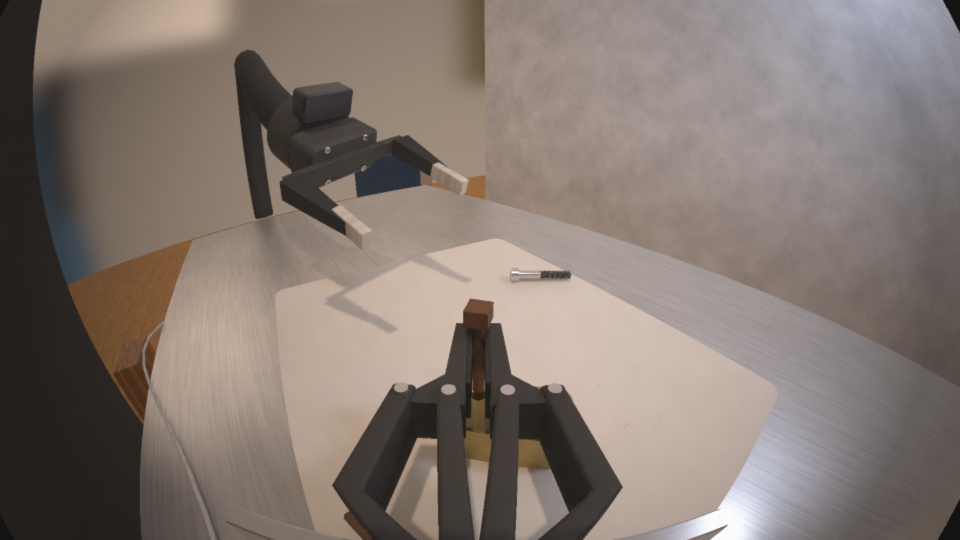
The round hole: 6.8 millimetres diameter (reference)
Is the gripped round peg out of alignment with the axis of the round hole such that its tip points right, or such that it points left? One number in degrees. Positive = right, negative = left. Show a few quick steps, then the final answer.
Tip at (478, 389)
30 mm back along its center line: (478, 338)
If it were straight, that would be at (477, 338)
The difference has a component of 0.7 px right
At about 2.47 px/mm, that's 0.7 / 2.47 = 0.3 mm
Its upper end leans asin(0.3 / 30) = 1° that way, so its tip points left
Answer: -1
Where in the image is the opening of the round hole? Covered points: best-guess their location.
(478, 394)
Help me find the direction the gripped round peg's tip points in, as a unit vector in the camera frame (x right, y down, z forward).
[0.00, 0.91, 0.42]
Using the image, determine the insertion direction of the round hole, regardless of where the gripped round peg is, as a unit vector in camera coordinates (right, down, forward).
[0.01, 0.91, 0.42]
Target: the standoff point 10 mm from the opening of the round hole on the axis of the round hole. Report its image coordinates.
(478, 379)
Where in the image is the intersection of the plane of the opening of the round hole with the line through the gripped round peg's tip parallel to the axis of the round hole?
(478, 394)
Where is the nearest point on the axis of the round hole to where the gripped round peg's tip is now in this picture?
(478, 389)
